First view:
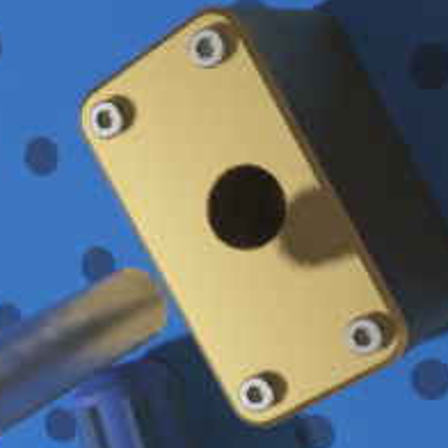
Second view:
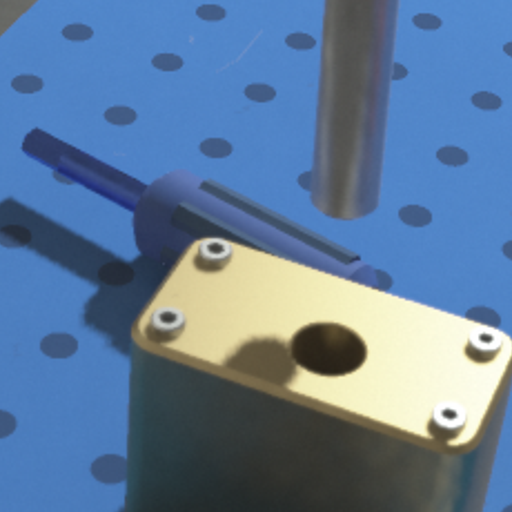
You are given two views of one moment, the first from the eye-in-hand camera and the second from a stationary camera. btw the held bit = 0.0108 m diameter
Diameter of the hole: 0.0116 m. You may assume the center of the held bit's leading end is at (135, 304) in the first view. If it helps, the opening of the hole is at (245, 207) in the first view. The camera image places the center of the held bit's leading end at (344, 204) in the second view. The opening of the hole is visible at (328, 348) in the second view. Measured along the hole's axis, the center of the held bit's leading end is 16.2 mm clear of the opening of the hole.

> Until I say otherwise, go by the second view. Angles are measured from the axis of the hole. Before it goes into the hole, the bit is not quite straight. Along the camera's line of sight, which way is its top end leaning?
Away from the camera
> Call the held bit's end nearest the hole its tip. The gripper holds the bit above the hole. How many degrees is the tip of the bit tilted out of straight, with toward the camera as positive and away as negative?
+6°
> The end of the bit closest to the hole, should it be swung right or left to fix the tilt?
It should be swung left.
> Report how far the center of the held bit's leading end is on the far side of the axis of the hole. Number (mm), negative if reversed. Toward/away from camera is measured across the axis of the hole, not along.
+15.7
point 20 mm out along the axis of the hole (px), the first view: (195, 222)
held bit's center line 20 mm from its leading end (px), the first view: (69, 342)
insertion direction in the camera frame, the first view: [0.47, -0.29, 0.83]
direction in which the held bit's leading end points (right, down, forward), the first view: [0.50, -0.38, 0.78]
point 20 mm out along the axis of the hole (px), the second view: (341, 251)
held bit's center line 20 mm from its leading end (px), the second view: (354, 93)
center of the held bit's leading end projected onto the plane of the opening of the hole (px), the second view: (334, 281)
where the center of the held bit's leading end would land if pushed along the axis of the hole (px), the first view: (178, 287)
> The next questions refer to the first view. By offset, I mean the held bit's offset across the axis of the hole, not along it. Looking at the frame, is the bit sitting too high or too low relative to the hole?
Too low
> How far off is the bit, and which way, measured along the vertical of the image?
7.8 mm toward the bottom
